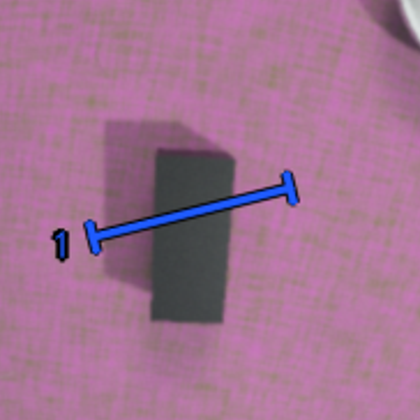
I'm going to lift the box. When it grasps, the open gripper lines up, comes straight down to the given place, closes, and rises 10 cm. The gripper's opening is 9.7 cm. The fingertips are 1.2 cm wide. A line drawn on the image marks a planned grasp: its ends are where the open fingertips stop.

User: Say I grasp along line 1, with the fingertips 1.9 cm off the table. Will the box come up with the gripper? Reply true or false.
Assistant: true
